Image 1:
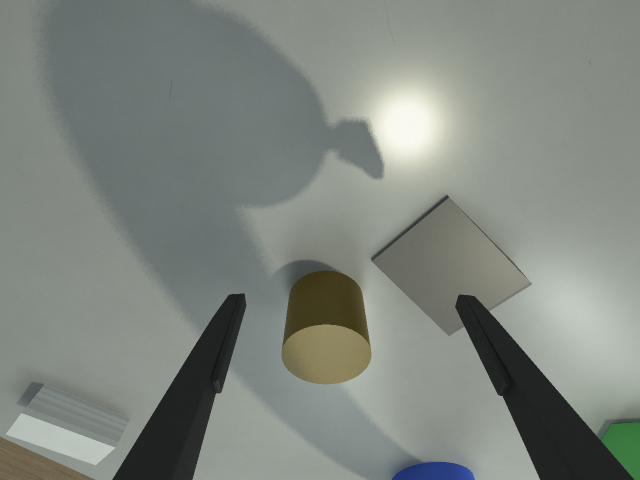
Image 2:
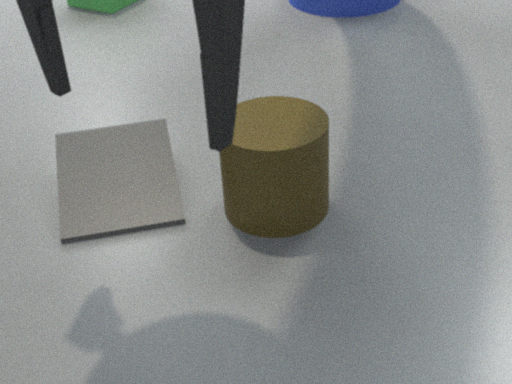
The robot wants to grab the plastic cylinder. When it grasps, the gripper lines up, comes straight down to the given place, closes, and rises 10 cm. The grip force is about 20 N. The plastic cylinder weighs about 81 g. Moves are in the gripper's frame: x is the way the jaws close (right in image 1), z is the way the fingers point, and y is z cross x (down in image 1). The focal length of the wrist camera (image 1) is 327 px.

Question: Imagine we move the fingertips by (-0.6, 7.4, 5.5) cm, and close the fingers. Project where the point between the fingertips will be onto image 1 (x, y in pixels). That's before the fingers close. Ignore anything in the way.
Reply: (328, 330)

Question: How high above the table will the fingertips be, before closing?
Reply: 2.5 cm

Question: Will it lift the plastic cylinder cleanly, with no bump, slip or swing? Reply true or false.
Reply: true

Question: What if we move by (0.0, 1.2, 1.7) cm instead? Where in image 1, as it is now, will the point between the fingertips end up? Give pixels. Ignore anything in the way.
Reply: (346, 292)

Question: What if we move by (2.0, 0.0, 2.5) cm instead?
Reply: (395, 259)

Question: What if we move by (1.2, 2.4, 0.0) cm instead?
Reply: (378, 346)

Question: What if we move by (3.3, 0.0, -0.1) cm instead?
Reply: (445, 302)

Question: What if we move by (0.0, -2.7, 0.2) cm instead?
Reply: (354, 228)

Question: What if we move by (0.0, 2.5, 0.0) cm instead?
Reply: (347, 346)

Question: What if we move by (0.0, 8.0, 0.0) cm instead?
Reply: (342, 425)

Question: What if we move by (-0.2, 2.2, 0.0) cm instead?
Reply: (342, 342)
